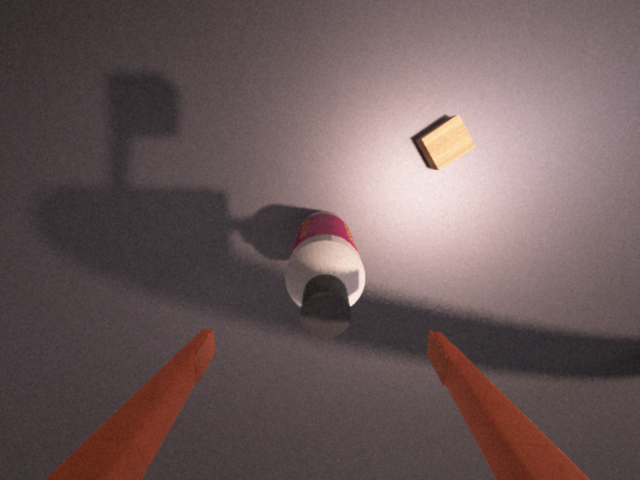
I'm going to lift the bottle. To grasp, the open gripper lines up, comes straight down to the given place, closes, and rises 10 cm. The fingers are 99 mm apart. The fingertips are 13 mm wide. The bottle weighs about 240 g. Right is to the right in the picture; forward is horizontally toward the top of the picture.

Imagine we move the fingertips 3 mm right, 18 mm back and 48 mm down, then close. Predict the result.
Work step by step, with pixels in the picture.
Open fingertips: (248, 318) and (403, 320)
Their height above the table: 141 mm
Way in: clear.
The fingers overlap it by 24 mm from their tips.
They meet a corner or a slope.
That's too steep for friction to hold.
Answer: It slips out as the fingers close.
